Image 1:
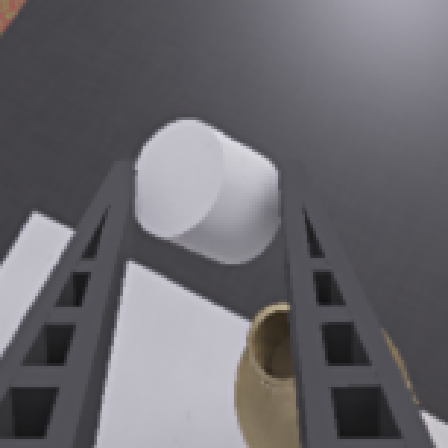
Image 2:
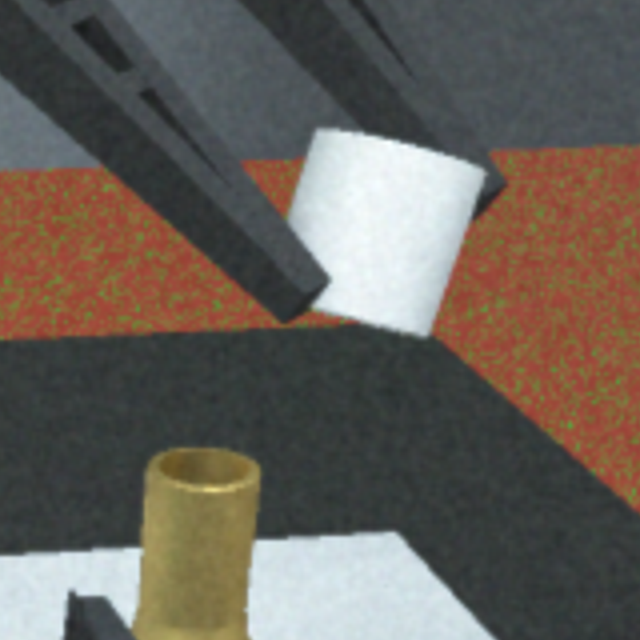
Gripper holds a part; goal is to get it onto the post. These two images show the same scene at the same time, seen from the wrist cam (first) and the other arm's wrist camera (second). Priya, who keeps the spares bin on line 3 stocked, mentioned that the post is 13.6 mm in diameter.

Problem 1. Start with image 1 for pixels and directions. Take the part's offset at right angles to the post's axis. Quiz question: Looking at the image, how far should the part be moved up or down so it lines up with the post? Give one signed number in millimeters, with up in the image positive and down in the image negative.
-16.4 mm
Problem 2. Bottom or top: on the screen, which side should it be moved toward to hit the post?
bottom
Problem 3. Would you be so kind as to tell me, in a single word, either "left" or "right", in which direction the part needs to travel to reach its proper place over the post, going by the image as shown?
right
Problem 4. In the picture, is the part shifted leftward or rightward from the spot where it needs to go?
It's shifted leftward.
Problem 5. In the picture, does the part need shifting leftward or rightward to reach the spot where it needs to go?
It needs shifting rightward.
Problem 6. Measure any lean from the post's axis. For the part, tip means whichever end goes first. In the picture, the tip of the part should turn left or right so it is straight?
left
